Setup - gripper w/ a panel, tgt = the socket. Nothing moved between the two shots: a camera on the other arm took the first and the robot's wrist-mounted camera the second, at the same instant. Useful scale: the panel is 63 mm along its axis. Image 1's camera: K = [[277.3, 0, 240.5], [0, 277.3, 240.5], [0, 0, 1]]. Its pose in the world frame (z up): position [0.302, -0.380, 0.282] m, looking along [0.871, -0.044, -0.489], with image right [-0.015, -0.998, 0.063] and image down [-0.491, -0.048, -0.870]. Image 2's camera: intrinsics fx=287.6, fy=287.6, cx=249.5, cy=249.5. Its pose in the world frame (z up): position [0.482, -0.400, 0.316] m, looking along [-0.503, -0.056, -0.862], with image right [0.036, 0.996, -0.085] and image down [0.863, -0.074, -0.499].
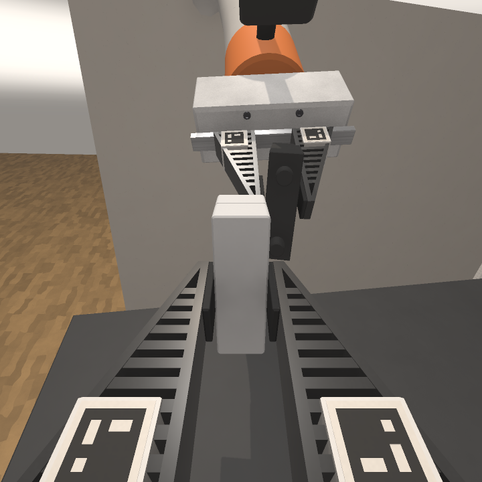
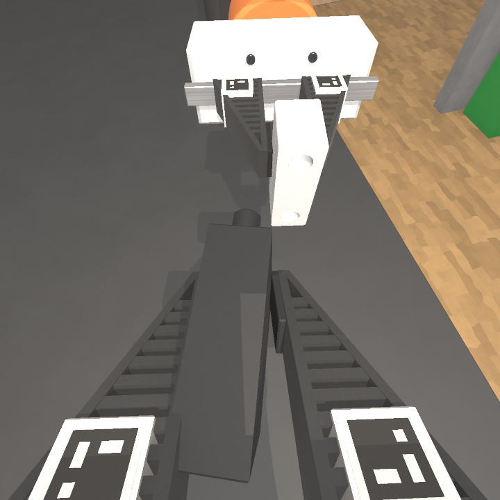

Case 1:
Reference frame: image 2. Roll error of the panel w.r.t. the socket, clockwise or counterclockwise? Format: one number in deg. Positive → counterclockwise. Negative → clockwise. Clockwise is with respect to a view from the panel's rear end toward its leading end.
+3

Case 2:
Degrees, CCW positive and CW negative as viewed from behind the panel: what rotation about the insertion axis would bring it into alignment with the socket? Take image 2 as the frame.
-3°

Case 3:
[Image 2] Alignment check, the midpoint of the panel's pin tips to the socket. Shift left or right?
Right

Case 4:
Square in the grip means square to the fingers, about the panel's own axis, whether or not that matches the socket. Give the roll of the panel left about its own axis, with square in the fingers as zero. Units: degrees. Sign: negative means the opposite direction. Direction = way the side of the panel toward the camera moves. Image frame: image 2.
+5

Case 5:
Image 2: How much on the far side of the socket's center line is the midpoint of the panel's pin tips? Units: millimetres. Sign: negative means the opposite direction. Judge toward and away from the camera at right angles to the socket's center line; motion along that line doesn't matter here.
-11.2

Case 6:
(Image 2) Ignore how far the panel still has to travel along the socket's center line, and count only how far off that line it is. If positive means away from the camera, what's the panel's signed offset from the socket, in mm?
-11.2 mm

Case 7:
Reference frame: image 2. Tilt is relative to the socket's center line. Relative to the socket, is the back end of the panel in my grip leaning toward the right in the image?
No

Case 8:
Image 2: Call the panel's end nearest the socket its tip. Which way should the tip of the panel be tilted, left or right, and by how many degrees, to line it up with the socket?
Left, 8 degrees
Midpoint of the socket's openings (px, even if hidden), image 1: (241, 260)
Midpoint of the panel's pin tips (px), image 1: (280, 216)
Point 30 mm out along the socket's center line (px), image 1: (241, 232)
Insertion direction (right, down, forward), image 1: [0.00, 0.41, -0.91]
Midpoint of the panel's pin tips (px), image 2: (251, 242)
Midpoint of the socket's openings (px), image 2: (294, 193)
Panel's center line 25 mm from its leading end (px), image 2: (242, 310)
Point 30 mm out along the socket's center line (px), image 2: (301, 256)
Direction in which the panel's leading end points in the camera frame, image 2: [0.11, -0.90, 0.41]
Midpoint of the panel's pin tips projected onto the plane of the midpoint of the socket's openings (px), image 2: (249, 181)
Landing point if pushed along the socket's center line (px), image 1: (289, 239)

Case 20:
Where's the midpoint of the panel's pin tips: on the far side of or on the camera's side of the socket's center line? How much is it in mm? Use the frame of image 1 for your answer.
5.6 mm to the camera's side

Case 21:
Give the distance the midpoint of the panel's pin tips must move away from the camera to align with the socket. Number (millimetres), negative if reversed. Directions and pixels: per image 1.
+5.6
